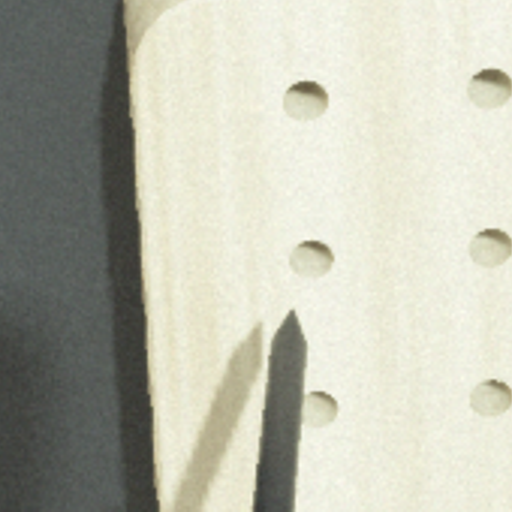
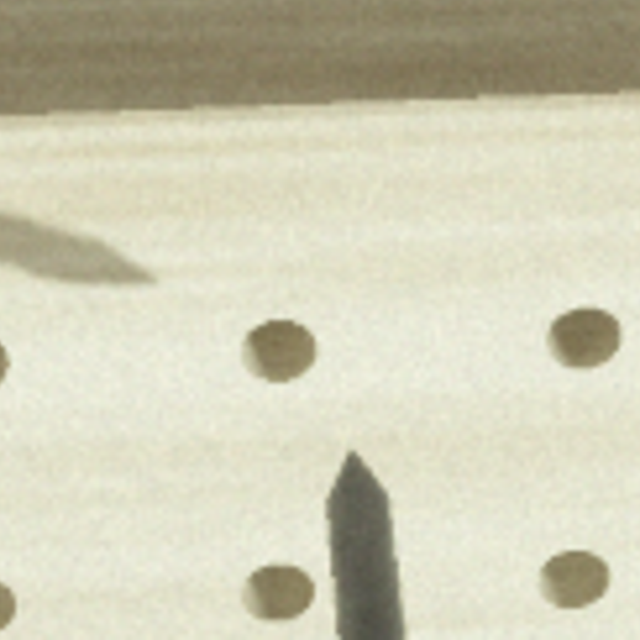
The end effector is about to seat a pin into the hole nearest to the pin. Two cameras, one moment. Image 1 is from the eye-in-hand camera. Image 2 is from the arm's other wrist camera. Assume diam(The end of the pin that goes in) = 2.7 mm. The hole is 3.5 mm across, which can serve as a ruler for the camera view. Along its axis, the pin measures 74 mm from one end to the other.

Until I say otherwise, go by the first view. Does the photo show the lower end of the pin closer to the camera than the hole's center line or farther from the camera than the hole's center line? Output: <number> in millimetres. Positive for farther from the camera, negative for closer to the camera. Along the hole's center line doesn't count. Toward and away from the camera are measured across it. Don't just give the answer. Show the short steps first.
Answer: The first view: tip at (292, 310), hole at (311, 259)
The second view: tip at (352, 453), hole at (278, 351)
Let g be the gap along the axis, d the offset away from the first view's camera, and s the offset to the right in the first view
s ≈ -2.1 mm
In the first view it looks 3.2 mm out along the axis: 0.56 g + 0.83 d + 0.01 s = 3.2
In the second view it looks 2.6 mm across the axis (right is positive): -1.0 d + 0.05 s = 2.6
Solving: g = 9.8 mm, d = -2.7 mm
=> -2.7
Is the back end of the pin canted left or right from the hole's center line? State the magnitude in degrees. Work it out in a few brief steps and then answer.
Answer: Tip at (292, 310)
10 mm back along its center line: (283, 402)
If it were straight, that would be at (309, 398)
The difference has a component of 26.0 px left
At about 14.77 px/mm, that's 26.0 / 14.77 = 1.8 mm
Its back end leans asin(1.8 / 10) = 10° that way, so its tip points right
=> 10° left
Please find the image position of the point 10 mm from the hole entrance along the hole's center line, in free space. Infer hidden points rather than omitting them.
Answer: (328, 338)
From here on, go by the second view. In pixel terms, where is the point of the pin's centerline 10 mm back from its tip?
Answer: (366, 588)
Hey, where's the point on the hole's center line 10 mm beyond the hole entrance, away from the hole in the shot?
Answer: (294, 506)
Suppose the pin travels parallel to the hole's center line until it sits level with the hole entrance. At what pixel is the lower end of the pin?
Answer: (333, 304)
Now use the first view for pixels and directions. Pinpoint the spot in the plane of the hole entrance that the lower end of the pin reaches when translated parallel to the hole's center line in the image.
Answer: (277, 234)
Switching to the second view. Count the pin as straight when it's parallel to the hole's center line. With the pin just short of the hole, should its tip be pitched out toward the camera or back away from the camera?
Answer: Out toward the camera
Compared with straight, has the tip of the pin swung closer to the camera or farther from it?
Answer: farther
